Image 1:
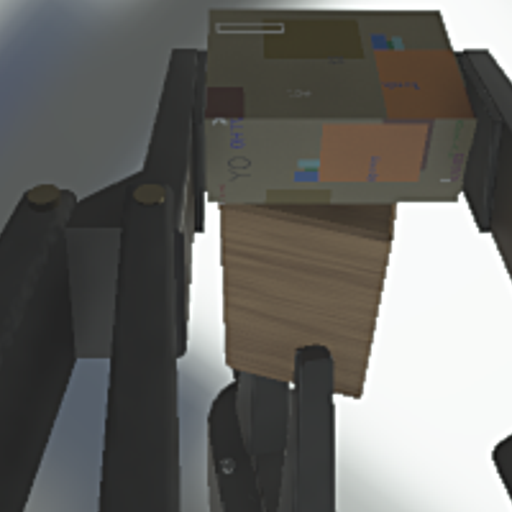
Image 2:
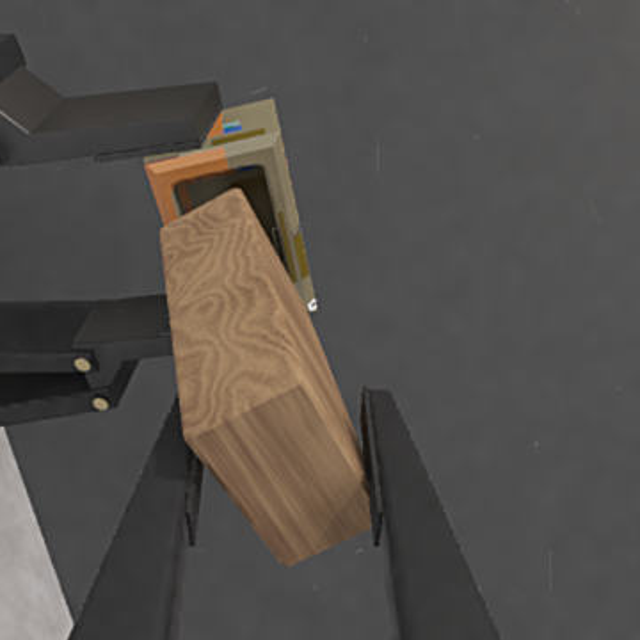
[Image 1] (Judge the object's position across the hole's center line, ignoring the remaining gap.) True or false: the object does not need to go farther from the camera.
False
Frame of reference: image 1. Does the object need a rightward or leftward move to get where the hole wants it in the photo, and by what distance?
Rightward, 2.0 mm
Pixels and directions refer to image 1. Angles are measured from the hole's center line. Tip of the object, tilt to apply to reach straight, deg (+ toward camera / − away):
-6°
